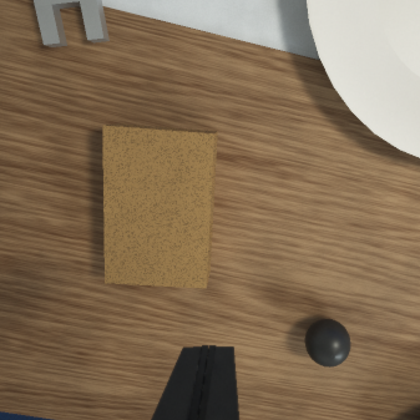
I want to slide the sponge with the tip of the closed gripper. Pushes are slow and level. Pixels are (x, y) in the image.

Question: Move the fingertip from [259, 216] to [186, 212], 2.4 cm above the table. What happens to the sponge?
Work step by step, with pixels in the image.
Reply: In the image, it goes mostly left.
The center of mass is at [162, 205]. Projected to the push's height, it's at [159, 209].
The push's line passes through the center of mass.
Pushing left, through the center of mass, slides it with almost no turn.
Answer: It slides along with almost no turn.
